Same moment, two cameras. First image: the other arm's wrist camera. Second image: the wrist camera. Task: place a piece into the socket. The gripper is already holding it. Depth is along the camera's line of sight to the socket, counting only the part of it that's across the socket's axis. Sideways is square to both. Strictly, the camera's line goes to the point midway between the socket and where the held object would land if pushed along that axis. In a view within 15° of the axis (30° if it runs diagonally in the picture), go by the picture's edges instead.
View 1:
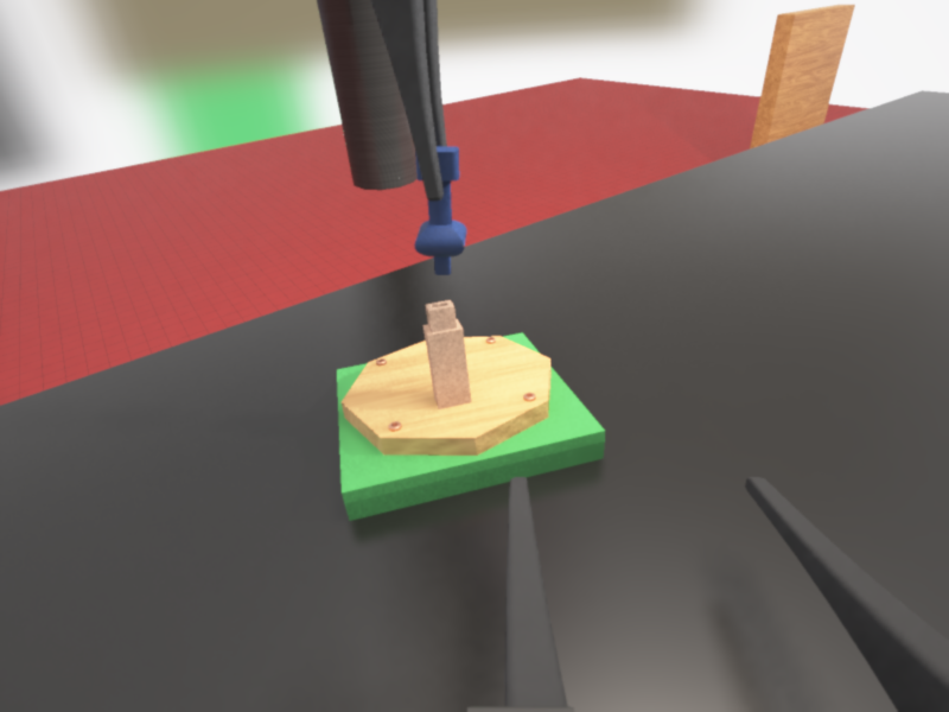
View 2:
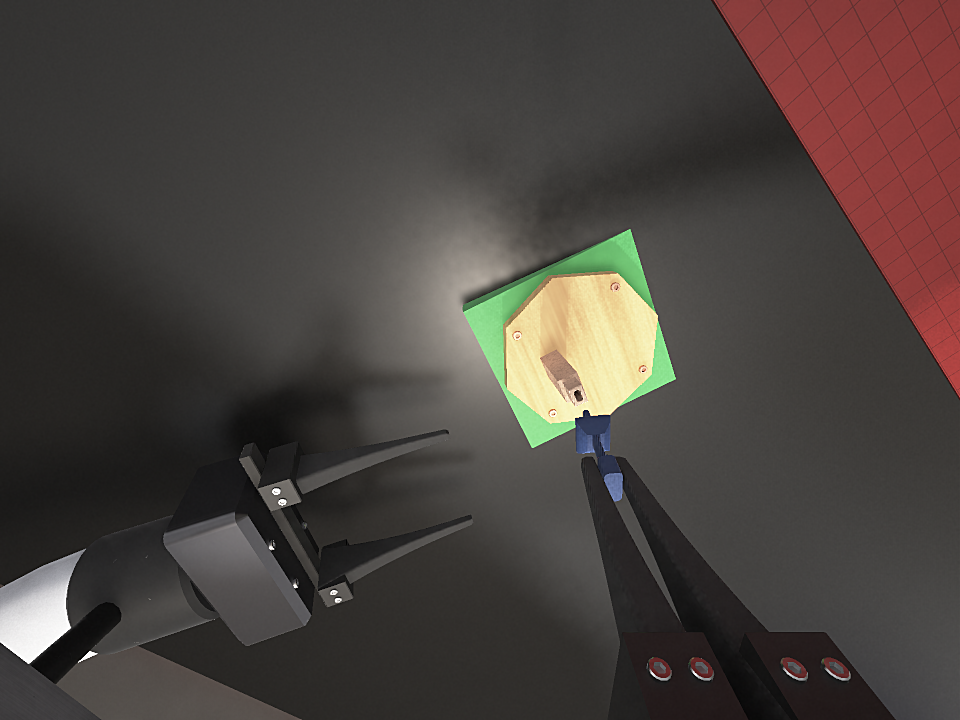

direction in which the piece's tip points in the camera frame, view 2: [0.00, -0.47, 0.88]
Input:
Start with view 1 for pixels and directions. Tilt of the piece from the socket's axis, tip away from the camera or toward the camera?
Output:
away
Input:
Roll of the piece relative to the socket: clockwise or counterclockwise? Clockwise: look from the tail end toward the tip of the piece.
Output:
clockwise
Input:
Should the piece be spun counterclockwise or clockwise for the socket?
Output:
Counterclockwise
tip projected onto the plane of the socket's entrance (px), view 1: [447, 305]
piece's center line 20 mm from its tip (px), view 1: [440, 225]
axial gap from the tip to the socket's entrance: 14 mm
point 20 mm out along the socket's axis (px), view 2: [593, 414]
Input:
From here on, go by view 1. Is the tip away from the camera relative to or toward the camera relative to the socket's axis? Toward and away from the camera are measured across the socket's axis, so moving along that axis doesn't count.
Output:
toward
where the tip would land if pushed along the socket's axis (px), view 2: [575, 402]
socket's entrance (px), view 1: [439, 304]
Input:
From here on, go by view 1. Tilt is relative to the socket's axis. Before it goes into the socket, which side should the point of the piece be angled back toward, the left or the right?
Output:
It should be angled back toward the right.
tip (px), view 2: [585, 415]
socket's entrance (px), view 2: [578, 396]
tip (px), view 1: [442, 273]
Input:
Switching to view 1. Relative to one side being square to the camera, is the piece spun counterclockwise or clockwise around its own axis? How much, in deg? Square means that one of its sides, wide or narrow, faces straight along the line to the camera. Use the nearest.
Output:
Hard to tell from this view: somewhere between 12° clockwise and 22° counterclockwise. A closer look or another angle would help.
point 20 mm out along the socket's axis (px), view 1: [433, 257]
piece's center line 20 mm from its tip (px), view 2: [595, 441]
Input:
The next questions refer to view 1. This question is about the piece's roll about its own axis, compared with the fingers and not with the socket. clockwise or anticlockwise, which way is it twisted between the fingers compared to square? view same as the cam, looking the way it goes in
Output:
anticlockwise
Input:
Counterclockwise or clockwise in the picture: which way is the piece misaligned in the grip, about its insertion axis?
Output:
counterclockwise
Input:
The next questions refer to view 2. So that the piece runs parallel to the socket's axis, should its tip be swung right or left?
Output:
left
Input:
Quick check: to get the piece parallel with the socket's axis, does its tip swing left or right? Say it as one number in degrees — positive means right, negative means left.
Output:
-10
